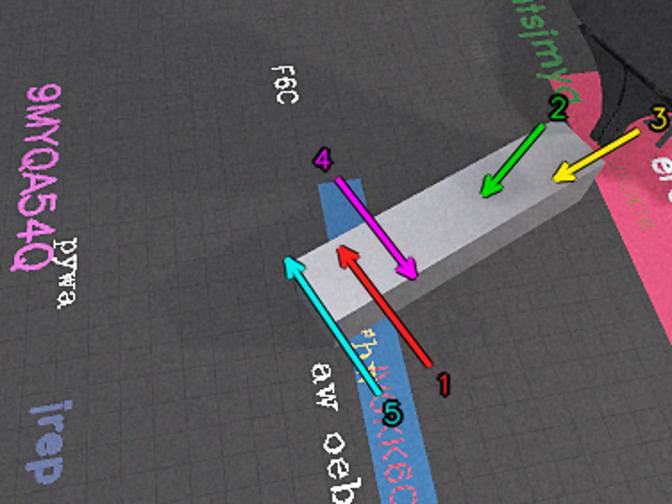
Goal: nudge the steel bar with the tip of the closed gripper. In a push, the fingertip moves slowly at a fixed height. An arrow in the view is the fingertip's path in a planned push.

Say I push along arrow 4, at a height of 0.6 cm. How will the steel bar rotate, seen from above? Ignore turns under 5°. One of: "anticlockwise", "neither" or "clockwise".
anticlockwise
